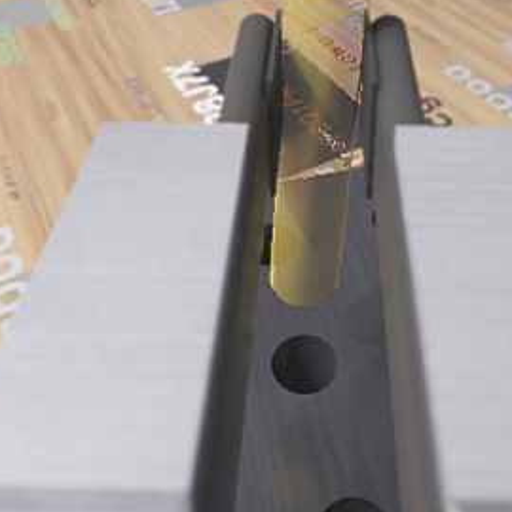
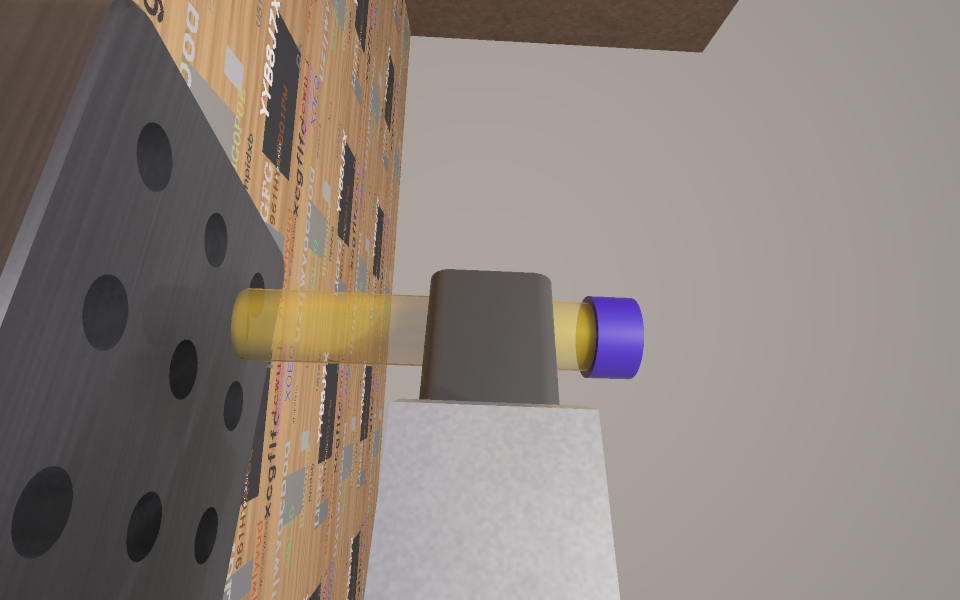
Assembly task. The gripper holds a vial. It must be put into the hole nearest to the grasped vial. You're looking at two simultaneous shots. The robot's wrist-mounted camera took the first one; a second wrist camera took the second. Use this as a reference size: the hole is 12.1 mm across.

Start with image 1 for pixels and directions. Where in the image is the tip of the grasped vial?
x=303, y=283

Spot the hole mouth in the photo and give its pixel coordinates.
x=304, y=363

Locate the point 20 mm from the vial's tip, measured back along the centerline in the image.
x=312, y=185

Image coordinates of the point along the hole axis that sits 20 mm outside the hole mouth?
x=304, y=284

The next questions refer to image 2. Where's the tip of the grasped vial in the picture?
x=240, y=324

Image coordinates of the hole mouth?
x=106, y=312

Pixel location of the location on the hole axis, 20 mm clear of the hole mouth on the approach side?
x=234, y=319

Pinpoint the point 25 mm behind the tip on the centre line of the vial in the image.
x=401, y=330

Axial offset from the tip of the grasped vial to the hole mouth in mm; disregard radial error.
21.2 mm

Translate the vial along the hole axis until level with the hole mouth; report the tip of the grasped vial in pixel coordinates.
x=104, y=316

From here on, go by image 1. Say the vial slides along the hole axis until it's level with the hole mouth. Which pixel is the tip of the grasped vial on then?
x=304, y=367

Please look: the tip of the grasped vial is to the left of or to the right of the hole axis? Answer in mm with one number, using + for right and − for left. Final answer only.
0.0

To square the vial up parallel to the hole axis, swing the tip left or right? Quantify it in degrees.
4° right

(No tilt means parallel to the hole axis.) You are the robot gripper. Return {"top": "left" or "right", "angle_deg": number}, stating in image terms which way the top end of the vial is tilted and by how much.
{"top": "right", "angle_deg": 4}

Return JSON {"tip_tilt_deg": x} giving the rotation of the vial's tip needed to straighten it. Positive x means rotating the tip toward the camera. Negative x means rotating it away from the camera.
{"tip_tilt_deg": -4}

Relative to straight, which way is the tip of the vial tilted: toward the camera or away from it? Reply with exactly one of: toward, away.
toward

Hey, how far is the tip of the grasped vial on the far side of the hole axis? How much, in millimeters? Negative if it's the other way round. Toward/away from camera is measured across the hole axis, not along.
-0.9

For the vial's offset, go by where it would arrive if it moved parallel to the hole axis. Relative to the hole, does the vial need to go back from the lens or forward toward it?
Back from the lens, 0.9 mm.
